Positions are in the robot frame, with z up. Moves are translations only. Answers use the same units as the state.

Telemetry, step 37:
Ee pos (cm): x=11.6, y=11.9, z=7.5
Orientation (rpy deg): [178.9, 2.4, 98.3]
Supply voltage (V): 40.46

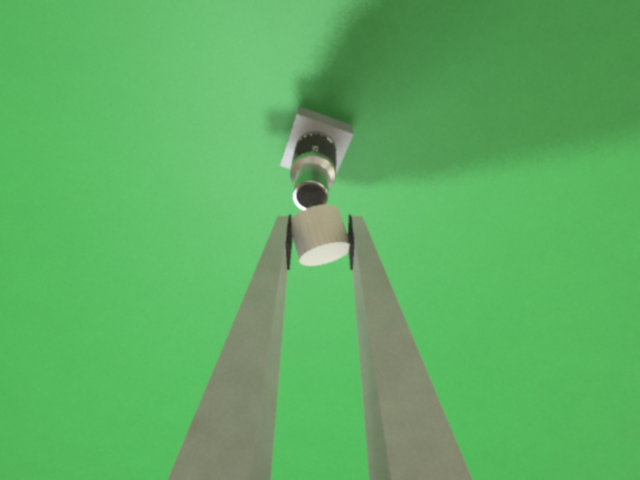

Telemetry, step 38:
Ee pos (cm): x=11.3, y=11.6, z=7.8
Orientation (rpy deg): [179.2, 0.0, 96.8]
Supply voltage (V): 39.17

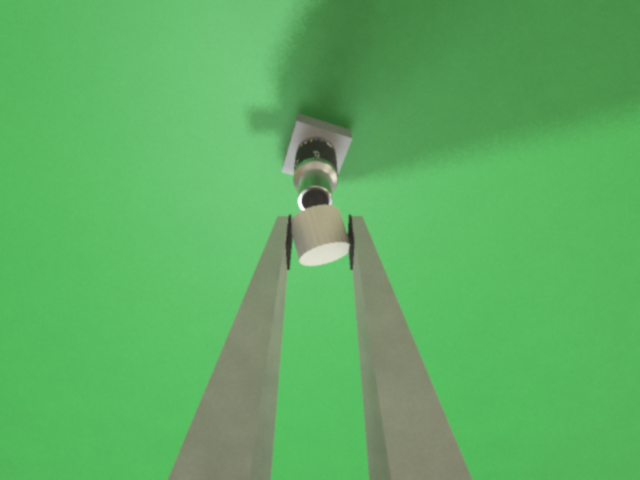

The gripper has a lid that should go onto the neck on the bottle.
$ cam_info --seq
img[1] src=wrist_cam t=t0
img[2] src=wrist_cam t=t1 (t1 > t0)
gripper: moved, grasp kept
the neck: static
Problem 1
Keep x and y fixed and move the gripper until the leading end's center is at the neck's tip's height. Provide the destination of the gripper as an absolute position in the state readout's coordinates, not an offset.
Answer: x=11.3, y=11.6, z=6.2
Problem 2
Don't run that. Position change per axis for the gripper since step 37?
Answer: x=-0.3, y=-0.3, z=0.3
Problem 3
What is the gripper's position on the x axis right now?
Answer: 11.3
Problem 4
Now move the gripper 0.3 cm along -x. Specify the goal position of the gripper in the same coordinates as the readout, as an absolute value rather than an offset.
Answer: x=11.0, y=11.6, z=7.8
